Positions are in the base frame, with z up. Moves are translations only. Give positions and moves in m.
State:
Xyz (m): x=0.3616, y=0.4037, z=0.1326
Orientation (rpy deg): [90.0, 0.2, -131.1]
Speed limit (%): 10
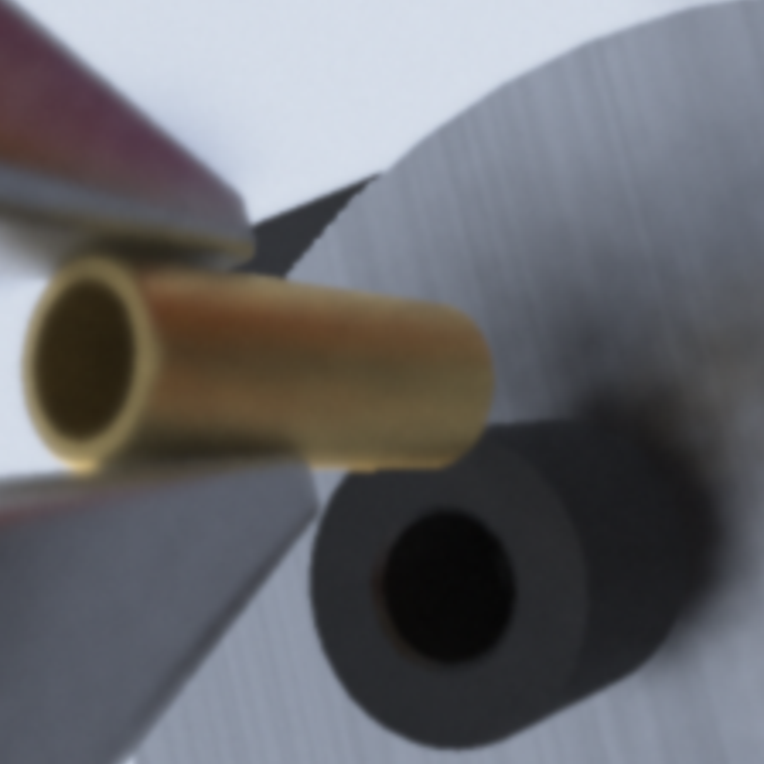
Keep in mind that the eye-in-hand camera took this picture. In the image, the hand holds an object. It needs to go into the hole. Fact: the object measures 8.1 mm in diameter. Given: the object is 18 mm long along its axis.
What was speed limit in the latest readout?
10%
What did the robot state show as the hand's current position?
x=0.3616, y=0.4037, z=0.1326
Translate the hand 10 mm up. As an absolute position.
x=0.3616, y=0.4037, z=0.1426
